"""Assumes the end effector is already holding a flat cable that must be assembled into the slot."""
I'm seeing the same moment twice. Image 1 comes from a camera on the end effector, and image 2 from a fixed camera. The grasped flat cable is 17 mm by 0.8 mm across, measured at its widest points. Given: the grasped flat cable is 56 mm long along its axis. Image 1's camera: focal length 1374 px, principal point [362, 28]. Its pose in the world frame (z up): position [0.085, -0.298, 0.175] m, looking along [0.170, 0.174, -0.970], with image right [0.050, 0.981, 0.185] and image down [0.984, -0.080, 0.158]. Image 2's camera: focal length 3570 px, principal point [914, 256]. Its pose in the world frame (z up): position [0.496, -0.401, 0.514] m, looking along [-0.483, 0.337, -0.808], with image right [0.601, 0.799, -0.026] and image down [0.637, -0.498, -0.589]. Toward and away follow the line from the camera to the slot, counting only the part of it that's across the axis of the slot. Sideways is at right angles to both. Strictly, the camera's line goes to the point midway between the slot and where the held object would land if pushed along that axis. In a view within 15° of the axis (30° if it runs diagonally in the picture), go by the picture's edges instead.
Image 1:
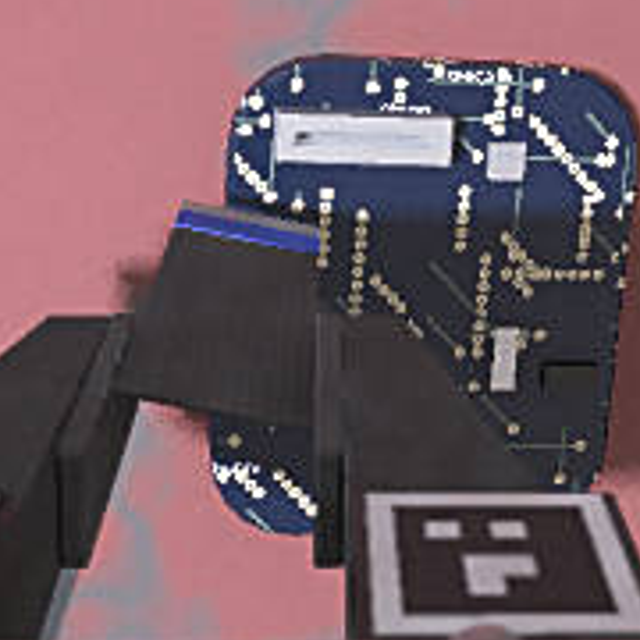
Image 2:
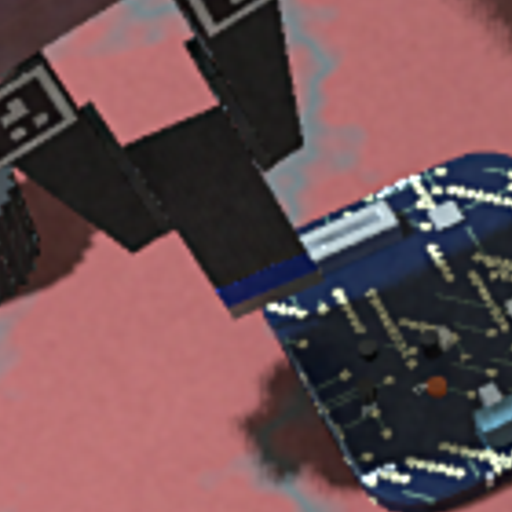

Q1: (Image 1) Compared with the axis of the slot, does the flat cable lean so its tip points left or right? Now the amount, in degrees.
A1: 8° right
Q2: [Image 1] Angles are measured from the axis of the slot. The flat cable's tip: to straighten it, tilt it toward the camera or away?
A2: Toward, by 4°.
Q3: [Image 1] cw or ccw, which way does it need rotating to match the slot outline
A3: ccw
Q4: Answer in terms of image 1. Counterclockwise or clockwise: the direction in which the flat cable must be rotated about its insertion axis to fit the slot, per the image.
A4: counterclockwise
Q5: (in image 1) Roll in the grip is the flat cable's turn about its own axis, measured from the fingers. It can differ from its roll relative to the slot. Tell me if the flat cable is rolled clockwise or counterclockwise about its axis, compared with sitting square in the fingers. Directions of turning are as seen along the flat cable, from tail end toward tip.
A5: Clockwise
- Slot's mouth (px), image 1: [366, 141]
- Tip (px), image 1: [251, 216]
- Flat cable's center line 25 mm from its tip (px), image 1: [238, 286]
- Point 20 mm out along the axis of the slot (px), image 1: [400, 184]
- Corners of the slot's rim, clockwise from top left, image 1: [297, 133], [436, 137], [435, 149], [296, 145]
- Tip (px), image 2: [278, 299]
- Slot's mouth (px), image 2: [333, 235]
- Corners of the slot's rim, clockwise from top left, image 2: [285, 253], [377, 211], [381, 217], [289, 259]
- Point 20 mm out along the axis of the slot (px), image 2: [315, 166]
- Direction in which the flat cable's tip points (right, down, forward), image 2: [0.16, 0.51, 0.85]
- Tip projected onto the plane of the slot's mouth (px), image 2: [281, 306]
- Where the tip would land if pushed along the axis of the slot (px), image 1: [249, 211]
